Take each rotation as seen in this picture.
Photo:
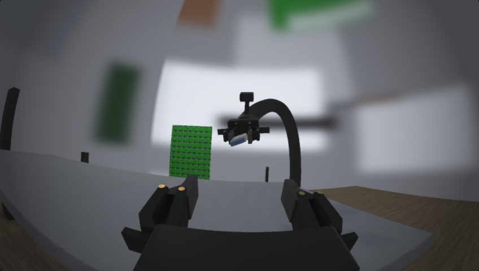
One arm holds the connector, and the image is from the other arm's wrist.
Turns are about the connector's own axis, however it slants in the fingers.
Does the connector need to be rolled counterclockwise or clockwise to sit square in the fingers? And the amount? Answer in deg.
clockwise, 20 degrees
